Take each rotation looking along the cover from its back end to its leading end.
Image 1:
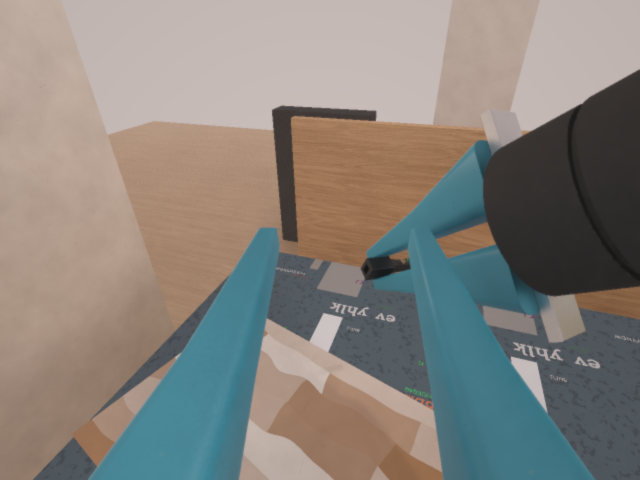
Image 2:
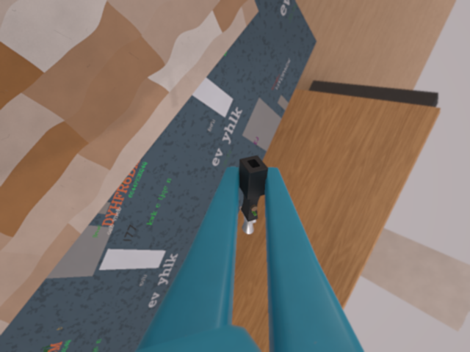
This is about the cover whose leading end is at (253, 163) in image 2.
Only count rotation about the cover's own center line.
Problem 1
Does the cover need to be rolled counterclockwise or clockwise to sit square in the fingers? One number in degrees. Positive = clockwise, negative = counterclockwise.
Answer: -26

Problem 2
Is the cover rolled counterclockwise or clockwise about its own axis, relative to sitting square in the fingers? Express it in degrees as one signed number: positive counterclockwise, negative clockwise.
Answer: -26
